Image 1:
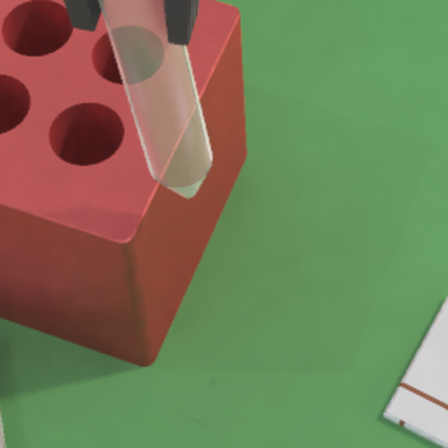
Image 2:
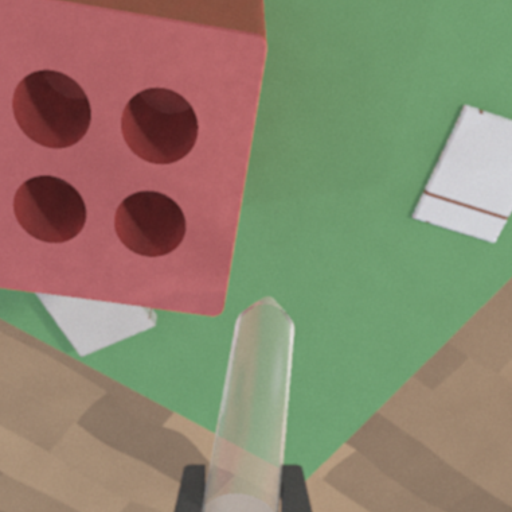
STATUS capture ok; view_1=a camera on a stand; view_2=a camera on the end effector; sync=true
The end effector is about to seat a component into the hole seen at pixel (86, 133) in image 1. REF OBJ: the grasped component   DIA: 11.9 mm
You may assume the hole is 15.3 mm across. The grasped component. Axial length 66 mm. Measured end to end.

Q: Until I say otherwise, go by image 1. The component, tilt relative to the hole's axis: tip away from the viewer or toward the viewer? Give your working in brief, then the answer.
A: If it were straight, the component would be seen about 31° from end-on
It's seen about 33° from end-on
Its rear end leans 33 - 31 = 2° away from the viewer, so its tip points toward the viewer
So: toward
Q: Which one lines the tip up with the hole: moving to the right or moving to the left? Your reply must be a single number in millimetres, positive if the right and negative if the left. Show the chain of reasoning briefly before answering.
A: Tip at [188, 191], hole at [86, 133]
Gap along the axis ≈ 8.2 mm
Pushed straight in, it lands at [191, 213]
Its miss has a component of 90.9 px to the right
Scale that way ≈ 5.07 px/mm
Offset = 90.9 / 5.07 = 17.9 mm
So: -17.9
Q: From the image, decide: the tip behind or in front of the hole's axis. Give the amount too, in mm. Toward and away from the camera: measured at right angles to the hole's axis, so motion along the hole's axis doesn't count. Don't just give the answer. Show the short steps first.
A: Image 1: tip at [188, 191], hole at [86, 133]
Image 2: tip at [268, 302], hole at [150, 224]
Let g be the gap along the axis, d the offset away from image 1's camera, and s the offset to the right in image 1
s ≈ 17.9 mm
In image 1 it looks -14.6 mm out along the axis: 0.56 g + 0.83 d - 0.04 s = -14.6
In image 2 it looks 10.6 mm out along the axis: 0.45 g - 0.73 d - 0.52 s = 10.6
Solving: g = 8.2 mm, d = -22.2 mm
So: in front, 22.2 mm
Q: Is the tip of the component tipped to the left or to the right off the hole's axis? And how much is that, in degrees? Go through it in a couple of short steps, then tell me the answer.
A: Tip at [188, 191]
50 mm back along its center line: [145, 29]
If it were straight, that would be at [171, 33]
The difference has a component of 25.3 px to the left
At about 6.08 px/mm, that's 25.3 / 6.08 = 4.2 mm
Its rear end leans asin(4.2 / 50) = 5° that way, so its tip points to the right
So: right, 5°
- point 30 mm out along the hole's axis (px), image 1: [69, 45]
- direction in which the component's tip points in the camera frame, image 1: [0.11, 0.61, 0.79]
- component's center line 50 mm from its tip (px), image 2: [247, 455]
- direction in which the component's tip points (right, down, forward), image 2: [0.09, -0.62, 0.78]
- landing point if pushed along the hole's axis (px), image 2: [267, 283]
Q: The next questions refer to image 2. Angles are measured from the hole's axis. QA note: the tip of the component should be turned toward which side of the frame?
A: Left
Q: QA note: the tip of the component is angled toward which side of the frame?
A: Right
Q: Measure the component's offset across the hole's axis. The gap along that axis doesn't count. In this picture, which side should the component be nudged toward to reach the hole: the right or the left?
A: It should be nudged toward the left.
